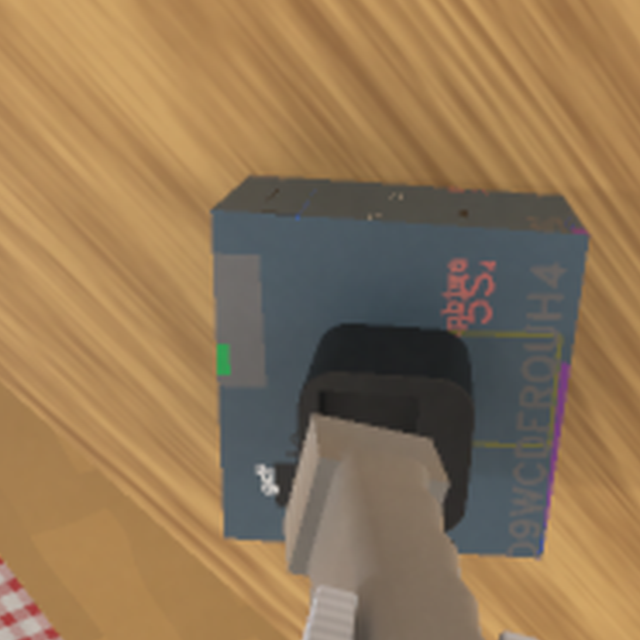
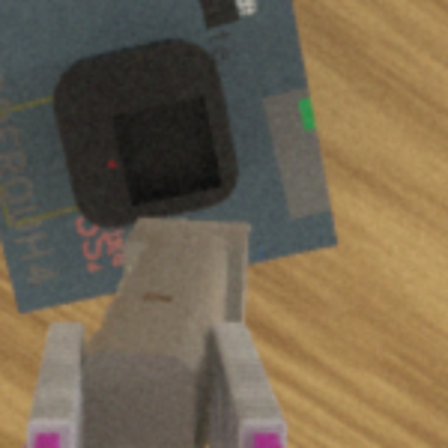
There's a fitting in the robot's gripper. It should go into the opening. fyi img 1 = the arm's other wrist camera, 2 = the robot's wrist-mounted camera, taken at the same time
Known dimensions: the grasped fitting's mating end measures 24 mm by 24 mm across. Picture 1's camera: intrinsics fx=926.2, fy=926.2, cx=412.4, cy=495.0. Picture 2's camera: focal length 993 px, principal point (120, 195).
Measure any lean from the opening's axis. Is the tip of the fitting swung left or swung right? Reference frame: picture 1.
It's swung left.
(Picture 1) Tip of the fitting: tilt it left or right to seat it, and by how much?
Right by 10°
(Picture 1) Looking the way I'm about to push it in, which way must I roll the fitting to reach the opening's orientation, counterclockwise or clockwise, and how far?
Counterclockwise, 13°.
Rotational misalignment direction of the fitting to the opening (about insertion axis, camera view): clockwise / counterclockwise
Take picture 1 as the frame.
clockwise
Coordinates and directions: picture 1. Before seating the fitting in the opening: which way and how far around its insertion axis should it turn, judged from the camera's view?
counterclockwise 13°
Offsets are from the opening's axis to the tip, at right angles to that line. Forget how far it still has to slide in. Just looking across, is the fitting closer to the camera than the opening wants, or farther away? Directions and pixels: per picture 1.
closer
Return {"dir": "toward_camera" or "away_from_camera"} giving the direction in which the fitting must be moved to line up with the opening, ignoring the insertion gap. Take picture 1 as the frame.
{"dir": "away_from_camera"}
